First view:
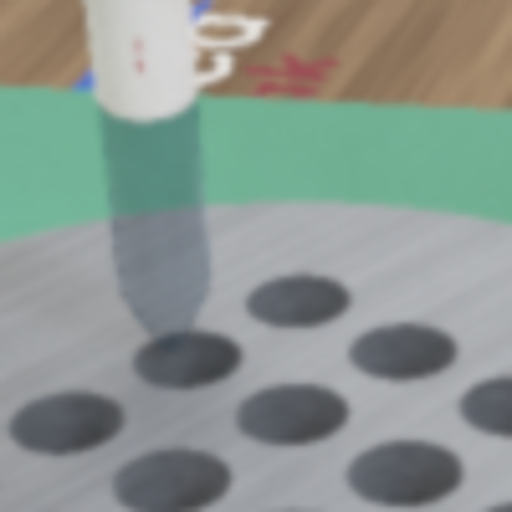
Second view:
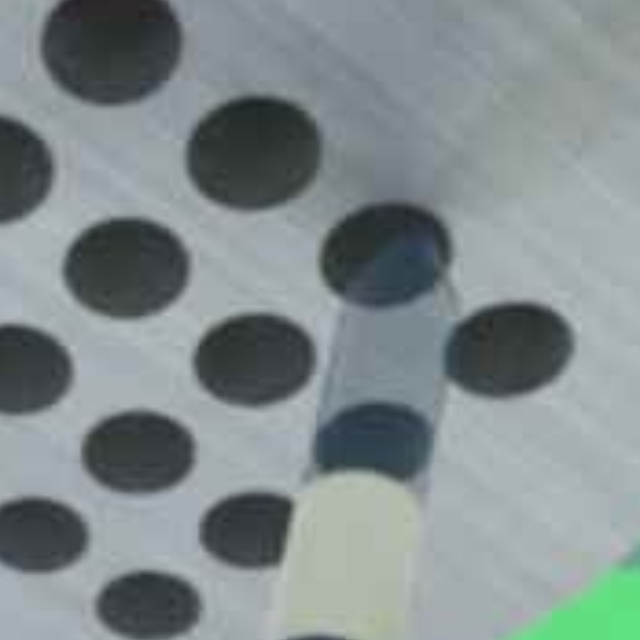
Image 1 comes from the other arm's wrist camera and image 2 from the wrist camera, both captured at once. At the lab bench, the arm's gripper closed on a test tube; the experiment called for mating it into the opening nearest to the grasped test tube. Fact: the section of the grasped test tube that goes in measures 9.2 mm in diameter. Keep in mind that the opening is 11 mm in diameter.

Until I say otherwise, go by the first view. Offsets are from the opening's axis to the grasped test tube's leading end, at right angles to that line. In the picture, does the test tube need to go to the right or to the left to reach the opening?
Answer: It needs to go to the right.
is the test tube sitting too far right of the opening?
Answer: no
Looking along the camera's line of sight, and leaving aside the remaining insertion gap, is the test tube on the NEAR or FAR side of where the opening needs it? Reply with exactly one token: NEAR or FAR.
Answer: FAR
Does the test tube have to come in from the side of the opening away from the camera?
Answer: Yes
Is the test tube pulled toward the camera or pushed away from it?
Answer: pushed
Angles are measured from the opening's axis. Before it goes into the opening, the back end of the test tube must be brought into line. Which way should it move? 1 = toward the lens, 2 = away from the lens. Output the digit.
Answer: 2
